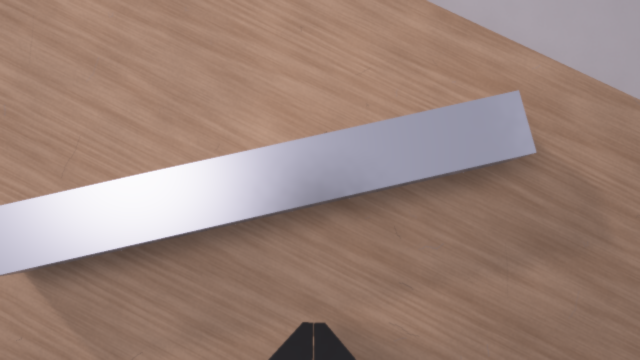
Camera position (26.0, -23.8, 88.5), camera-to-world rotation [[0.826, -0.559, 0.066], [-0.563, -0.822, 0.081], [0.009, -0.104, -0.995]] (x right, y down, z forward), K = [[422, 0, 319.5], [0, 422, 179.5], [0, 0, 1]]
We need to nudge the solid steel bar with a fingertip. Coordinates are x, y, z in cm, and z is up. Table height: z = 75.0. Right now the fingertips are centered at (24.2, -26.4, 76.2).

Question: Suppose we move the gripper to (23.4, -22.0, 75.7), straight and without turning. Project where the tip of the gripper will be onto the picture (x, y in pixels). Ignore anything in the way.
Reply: (210, 221)

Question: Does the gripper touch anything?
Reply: Yes.

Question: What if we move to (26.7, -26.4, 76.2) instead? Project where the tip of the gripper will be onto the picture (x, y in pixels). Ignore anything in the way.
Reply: (386, 284)
